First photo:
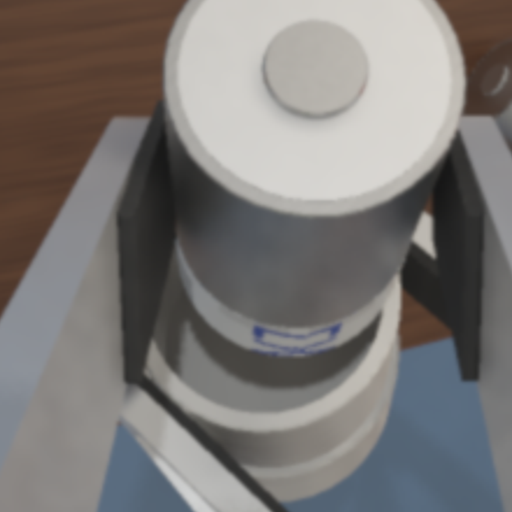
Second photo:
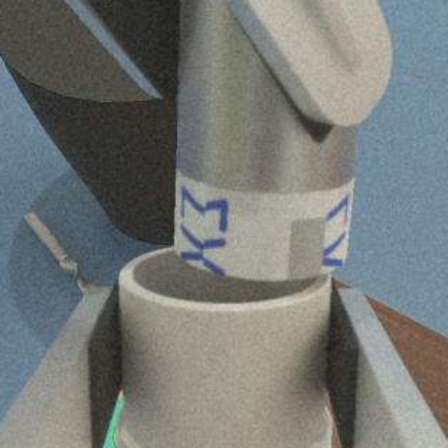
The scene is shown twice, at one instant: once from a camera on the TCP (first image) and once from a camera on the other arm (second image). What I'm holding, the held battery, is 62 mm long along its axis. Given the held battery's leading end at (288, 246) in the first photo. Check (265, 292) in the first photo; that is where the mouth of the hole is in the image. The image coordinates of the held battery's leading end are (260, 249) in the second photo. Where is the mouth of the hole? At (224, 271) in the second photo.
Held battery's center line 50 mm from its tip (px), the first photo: (309, 111)
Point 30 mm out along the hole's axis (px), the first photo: (257, 226)
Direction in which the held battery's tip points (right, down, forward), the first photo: [-0.07, 0.44, 0.89]
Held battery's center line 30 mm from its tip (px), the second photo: (269, 93)
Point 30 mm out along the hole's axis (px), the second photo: (225, 115)
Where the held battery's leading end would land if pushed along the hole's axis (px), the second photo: (259, 269)
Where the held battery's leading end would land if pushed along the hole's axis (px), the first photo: (289, 254)

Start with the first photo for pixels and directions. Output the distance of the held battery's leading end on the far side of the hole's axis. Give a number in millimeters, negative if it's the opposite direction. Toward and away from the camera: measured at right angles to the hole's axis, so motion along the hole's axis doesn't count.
+5.5

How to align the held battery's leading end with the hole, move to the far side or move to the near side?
Near side

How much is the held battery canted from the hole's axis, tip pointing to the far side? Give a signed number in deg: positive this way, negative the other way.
+1

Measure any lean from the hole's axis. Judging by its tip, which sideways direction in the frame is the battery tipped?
Left

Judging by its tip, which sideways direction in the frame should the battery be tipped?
Right

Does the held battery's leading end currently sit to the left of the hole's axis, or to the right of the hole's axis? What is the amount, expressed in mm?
Right, 4.1 mm

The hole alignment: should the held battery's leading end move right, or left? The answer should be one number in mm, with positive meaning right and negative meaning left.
-4.1
